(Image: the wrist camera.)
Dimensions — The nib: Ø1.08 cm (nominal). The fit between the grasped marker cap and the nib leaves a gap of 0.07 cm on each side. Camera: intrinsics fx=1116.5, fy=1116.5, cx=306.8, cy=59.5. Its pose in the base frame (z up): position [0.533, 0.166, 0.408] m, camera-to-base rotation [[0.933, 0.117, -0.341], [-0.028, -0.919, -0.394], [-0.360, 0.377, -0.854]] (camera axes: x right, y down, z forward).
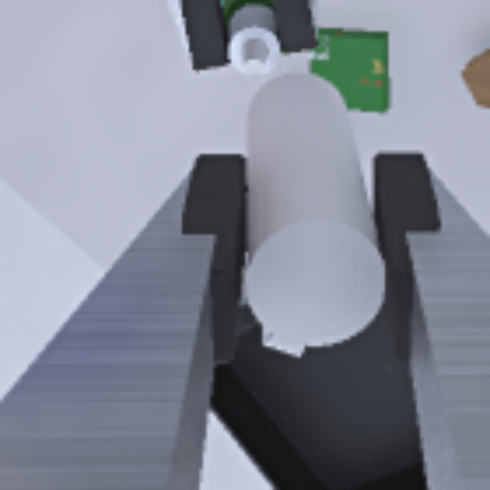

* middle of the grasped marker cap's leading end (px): (297, 119)
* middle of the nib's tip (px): (253, 67)
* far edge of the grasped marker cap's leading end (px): (297, 165)
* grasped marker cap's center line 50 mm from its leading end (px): (314, 269)
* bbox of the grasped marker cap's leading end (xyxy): [247, 71, 347, 165]
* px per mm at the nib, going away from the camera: 5.3
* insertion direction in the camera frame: [-0.03, -0.31, 0.95]
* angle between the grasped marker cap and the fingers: 3 degrees
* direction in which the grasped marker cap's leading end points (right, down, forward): [-0.05, -0.30, 0.95]
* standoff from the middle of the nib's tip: 24.5 mm
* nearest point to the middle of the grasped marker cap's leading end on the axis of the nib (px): (251, 116)
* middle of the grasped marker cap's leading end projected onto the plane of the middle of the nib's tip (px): (294, 69)

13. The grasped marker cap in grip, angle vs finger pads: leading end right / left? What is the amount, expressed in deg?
left, 3 degrees

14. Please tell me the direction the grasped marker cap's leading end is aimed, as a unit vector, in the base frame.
[-0.41, -0.10, -0.91]

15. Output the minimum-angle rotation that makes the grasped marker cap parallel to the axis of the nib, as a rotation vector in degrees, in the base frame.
[1, -1, 0]

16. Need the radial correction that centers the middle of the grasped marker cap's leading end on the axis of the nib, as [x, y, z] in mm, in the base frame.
[-6.8, 0.8, 2.8]

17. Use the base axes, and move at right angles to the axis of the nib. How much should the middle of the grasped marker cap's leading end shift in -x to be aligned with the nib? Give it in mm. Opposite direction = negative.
+6.8

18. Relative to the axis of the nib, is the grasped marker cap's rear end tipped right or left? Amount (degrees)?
right, 1 degree
